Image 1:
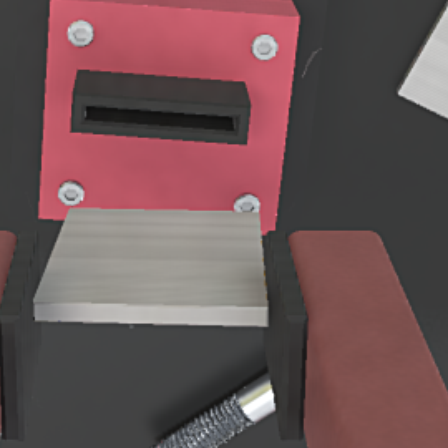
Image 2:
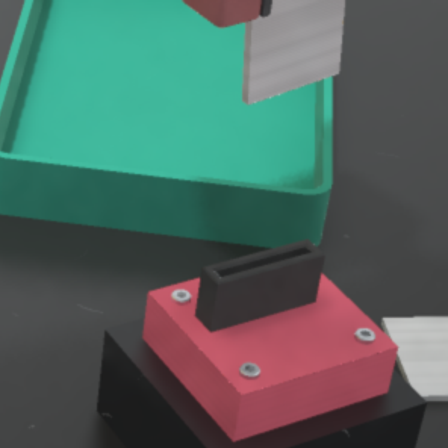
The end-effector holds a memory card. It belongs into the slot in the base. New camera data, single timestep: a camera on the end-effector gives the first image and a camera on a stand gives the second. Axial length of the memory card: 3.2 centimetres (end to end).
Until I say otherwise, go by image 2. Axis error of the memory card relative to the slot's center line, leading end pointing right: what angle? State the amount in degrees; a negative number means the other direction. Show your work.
Leading end at [291, 87]
10 mm back along its center line: [293, 43]
If it were straight, that would be at [298, 44]
The difference has a component of 4.7 px left
At about 4.93 px/mm, that's 4.7 / 4.93 = 1.0 mm
Its back end leans asin(1.0 / 10) = 6° that way, so its leading end points right
=> 6
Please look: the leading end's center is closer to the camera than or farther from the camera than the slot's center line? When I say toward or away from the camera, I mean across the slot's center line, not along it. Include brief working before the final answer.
Image 2: leading end at [291, 87], slot at [264, 260]
Image 1: leading end at [163, 217], slot at [160, 119]
Let g be the gap along the axis, d the offset away from image 2's camera, and s the offset to the right in image 2
s ≈ -0.7 mm
In image 2 it looks 36.1 mm out along the axis: 0.82 g + 0.57 d = 36.1
In image 1 it looks 12.4 mm out along the axis: 0.31 g - 0.68 d + 0.67 s = 12.4
Solving: g = 43.4 mm, d = 0.9 mm
=> Farther
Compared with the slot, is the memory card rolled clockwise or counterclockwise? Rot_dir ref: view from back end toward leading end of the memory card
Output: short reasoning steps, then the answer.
Across its leading end, its midline runs from [244, 103] to [335, 72]
Matched to the slot, that would run from [242, 101] to [338, 74]
So it's rolled about 4° counterclockwise
=> Counterclockwise
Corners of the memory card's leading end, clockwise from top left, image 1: [69, 207], [259, 211], [258, 227], [69, 223]
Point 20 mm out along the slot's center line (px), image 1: [161, 162]
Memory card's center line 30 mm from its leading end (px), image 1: [150, 307]
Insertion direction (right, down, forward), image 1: [0.00, -0.30, 0.95]
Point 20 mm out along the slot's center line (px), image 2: [277, 184]
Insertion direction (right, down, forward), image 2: [-0.06, 0.77, 0.63]
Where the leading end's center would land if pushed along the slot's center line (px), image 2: [261, 257]
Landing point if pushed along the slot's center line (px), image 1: [161, 112]
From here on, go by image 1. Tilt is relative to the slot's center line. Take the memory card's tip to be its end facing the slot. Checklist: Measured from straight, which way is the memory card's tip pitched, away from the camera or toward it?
The tip is pitched 5° away from the camera.
